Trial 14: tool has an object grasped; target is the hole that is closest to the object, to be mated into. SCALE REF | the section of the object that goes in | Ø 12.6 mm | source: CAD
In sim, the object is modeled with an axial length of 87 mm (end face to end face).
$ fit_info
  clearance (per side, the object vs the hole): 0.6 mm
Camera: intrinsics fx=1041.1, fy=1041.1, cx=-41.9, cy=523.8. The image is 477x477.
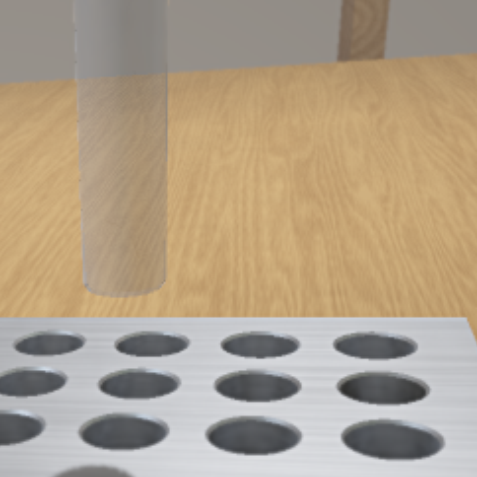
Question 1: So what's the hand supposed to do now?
It's lined up and straight, so guide it straight in.
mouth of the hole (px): (123, 430)
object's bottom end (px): (124, 285)
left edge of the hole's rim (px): (81, 431)
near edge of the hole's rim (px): (123, 448)
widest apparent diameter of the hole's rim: 85 px
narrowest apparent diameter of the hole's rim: 35 px
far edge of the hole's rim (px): (123, 413)
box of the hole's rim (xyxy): [81, 413, 166, 448]
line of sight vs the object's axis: 73 degrees
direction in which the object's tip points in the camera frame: [0.09, 0.87, 0.49]
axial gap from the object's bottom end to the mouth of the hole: 24 mm
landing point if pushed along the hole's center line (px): (126, 430)
